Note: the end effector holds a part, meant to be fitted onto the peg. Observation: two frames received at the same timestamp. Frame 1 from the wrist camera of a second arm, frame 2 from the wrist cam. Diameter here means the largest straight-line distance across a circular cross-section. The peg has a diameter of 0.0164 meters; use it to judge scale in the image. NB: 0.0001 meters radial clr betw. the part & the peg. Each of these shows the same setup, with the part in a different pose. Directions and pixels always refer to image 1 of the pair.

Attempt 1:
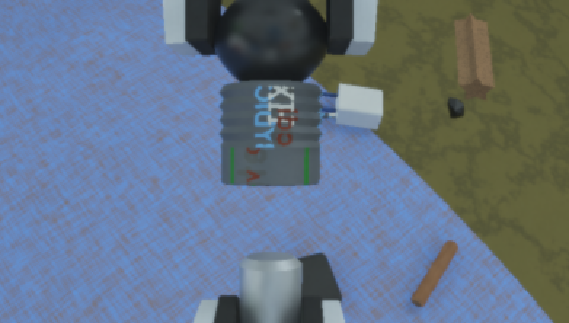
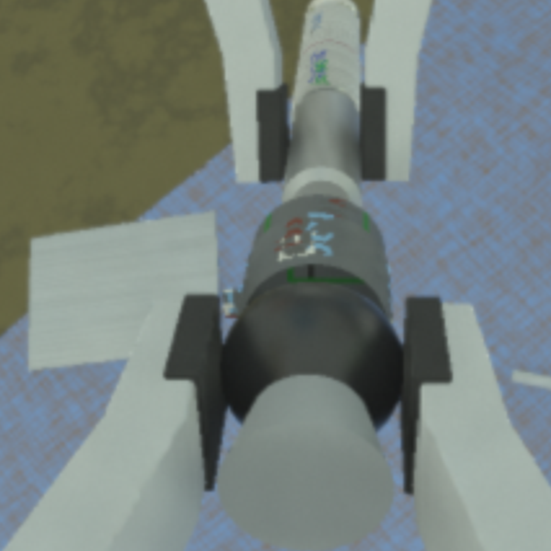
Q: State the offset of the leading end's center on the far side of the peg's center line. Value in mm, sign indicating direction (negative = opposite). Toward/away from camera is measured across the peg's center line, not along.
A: 0.0
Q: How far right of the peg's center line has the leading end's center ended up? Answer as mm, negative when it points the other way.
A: 0.0
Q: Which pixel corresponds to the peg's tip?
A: [270, 256]
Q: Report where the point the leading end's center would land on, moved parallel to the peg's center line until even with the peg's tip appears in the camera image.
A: [270, 256]

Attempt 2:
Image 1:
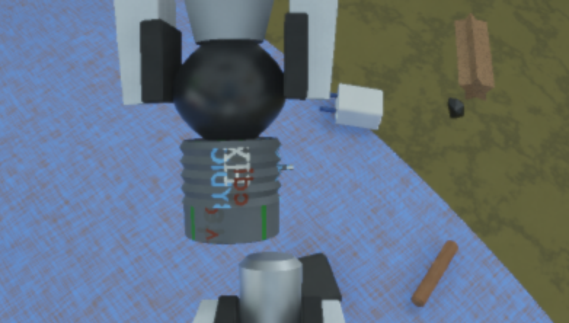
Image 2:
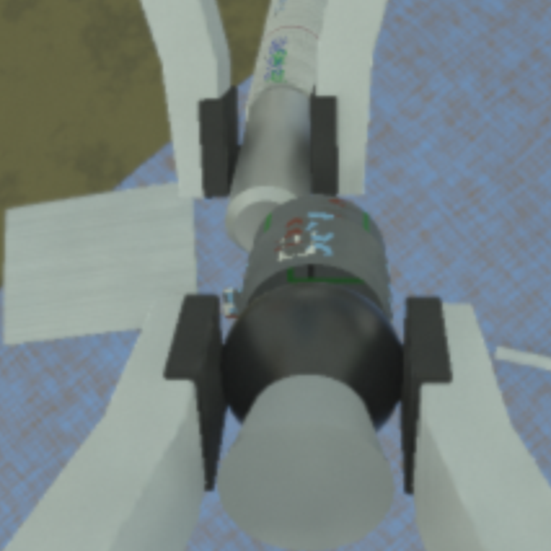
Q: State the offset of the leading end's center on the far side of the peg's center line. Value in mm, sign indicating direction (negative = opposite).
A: 2.6
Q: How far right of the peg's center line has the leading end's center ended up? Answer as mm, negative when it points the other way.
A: -9.8
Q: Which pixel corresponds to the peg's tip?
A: [270, 256]
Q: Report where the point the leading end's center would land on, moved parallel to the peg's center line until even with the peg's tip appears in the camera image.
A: [232, 254]
